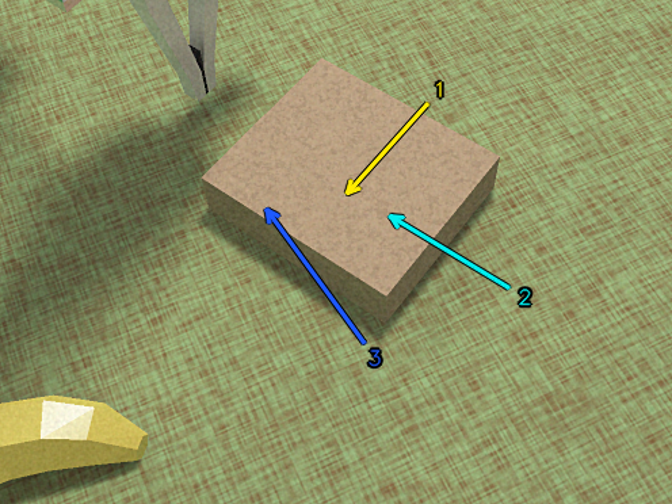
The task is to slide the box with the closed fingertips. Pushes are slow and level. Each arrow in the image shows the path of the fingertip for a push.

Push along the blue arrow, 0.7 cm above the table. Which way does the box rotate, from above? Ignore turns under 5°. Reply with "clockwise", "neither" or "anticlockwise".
clockwise

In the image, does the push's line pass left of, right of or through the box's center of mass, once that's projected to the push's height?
Left of it

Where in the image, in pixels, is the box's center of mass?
(351, 182)

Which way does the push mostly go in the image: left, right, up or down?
up

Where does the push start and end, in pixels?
From (363, 342) to (267, 210)
